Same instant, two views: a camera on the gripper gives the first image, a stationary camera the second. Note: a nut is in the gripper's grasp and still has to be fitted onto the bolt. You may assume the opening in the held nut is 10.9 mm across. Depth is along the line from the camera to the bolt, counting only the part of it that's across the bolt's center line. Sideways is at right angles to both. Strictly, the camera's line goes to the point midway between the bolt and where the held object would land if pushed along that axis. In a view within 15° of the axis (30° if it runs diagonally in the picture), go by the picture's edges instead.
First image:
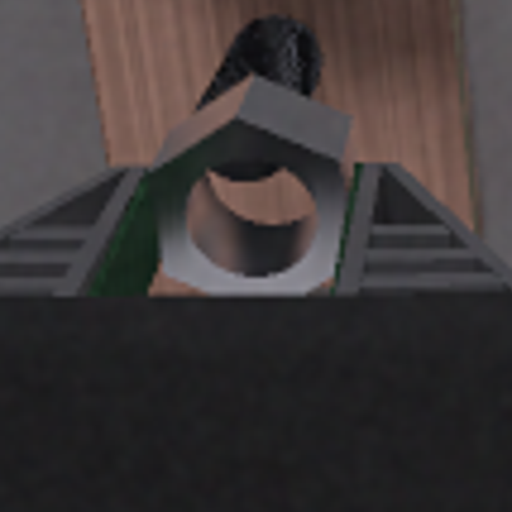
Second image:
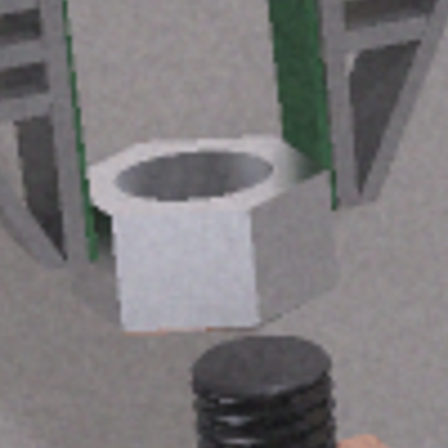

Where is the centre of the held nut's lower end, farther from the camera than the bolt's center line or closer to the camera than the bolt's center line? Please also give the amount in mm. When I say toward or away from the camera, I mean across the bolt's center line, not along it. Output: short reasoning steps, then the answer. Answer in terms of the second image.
The second image: leading end at x=204, y=293, bolt at x=260, y=361
The first image: leading end at x=269, y=169, bolt at x=242, y=135
Let g be the gap along the axis, d the offset away from the second image's camera, and s the offset to the right in the second image
s ≈ -3.4 mm
In the second image it looks 5.0 mm out along the axis: 0.92 g + 0.4 d = 5.0
In the first image it looks 1.8 mm out along the axis: 0.42 g + 0.9 d + 0.12 s = 1.8
Solving: g = 5.5 mm, d = -0.1 mm
Answer: 0.1 mm closer
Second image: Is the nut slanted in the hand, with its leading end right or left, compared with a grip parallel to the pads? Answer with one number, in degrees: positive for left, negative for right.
1
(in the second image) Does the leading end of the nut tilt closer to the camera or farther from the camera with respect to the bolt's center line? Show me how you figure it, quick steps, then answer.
If it were straight, the nut would be seen about 67° from end-on
It's seen about 71° from end-on
Its back end leans 71 - 67 = 4° farther from the camera, so its leading end points closer to the camera
Answer: Closer
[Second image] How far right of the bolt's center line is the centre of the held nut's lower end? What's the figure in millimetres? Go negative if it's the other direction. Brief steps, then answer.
Leading end at x=204, y=293, bolt at x=260, y=361
Gap along the axis ≈ 5.5 mm
Pushed straight on, it lands at x=211, y=366
Its miss has a component of 49.0 px left
Scale that way ≈ 14.52 px/mm
Offset = 49.0 / 14.52 = 3.4 mm
Answer: -3.4
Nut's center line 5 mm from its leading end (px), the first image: x=259, y=197
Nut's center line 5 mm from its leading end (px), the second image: x=198, y=224
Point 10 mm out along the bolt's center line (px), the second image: x=248, y=227
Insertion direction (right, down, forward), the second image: [0.07, 0.91, 0.42]
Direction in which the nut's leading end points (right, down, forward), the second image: [0.08, 0.93, 0.35]
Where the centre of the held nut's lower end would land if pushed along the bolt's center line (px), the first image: x=278, y=144
